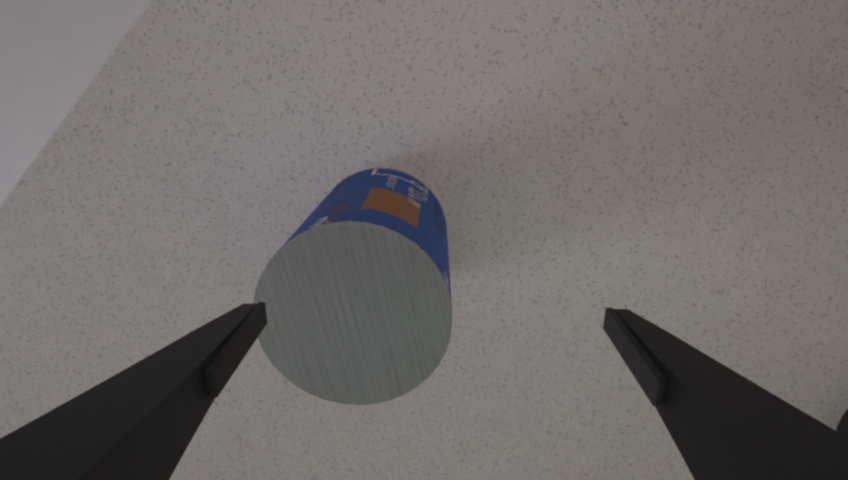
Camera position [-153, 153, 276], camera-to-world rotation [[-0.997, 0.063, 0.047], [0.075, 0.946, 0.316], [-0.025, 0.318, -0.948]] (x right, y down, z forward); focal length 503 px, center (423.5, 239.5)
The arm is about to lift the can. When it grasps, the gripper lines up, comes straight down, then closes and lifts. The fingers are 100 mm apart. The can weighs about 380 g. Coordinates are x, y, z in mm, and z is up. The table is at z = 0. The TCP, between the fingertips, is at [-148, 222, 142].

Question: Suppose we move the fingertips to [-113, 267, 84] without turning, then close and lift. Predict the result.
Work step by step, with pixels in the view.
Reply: Open fingertips: [249, 349] and [477, 353]
Their height above the table: 84 mm
Way in: clear.
The fingers overlap it by 26 mm from their tips.
They meet a corner or a slope.
That's too steep for friction to hold.
Answer: It slips out as the fingers close.
